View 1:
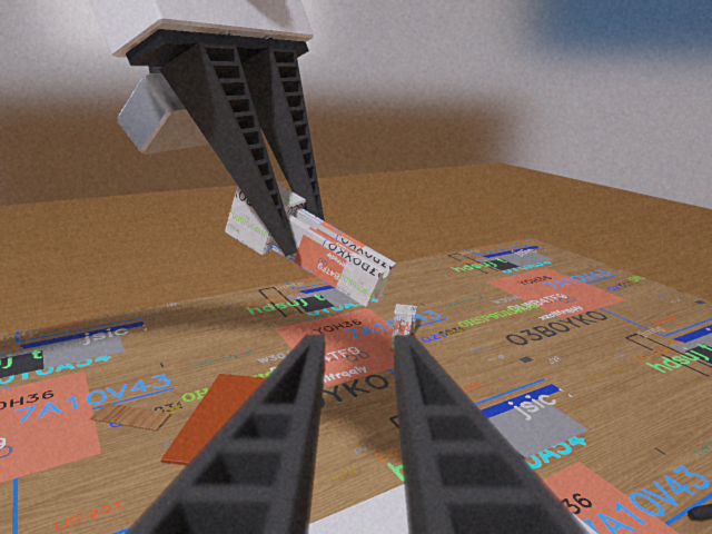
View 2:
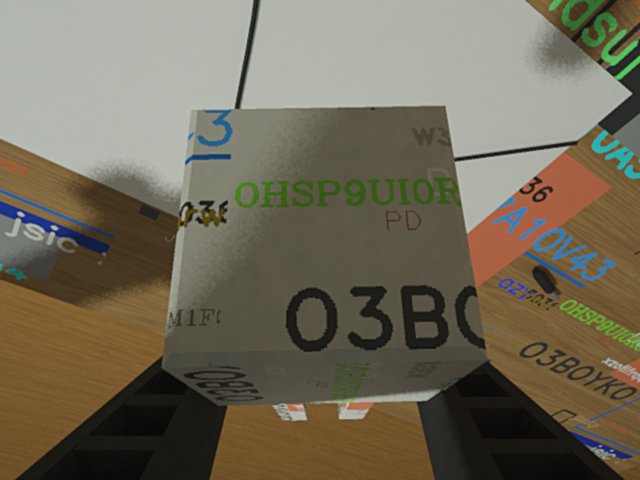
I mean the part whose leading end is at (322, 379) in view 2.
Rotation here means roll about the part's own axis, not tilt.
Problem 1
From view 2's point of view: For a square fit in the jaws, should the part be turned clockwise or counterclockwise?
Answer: clockwise
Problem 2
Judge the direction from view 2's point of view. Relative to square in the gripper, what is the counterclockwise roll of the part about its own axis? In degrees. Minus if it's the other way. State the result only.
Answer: +2
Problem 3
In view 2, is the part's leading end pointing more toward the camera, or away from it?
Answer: away
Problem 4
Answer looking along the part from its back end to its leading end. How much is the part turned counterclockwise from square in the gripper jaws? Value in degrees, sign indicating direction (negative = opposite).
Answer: +2
